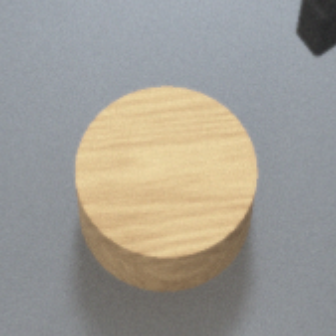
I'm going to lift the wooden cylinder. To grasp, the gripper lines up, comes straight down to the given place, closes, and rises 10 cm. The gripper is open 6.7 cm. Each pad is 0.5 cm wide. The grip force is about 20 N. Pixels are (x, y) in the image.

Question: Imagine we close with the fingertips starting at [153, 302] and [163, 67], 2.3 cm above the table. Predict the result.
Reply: It's held firmly, and lifts cleanly.
